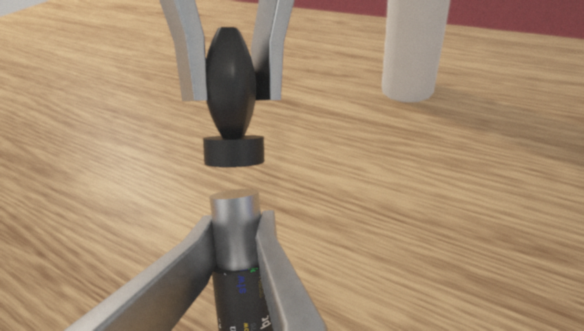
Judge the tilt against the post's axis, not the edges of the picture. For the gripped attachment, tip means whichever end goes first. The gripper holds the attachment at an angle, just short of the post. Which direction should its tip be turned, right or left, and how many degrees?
Right, 4 degrees

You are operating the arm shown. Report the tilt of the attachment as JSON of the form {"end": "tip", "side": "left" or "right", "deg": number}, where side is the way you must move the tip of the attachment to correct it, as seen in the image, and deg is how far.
{"end": "tip", "side": "right", "deg": 4}

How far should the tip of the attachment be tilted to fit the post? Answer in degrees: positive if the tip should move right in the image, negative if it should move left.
+4°

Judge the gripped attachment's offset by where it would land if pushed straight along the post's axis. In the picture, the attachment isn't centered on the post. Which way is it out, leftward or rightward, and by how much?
Rightward, 1.6 mm

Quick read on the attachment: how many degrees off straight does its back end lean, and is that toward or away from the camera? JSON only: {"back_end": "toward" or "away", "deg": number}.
{"back_end": "toward", "deg": 3}

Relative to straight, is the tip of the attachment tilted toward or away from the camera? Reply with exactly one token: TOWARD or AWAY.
AWAY

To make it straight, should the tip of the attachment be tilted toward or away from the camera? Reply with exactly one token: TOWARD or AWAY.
TOWARD

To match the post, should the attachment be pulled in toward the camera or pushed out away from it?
Pulled in

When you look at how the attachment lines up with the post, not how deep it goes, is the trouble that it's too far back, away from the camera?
Yes
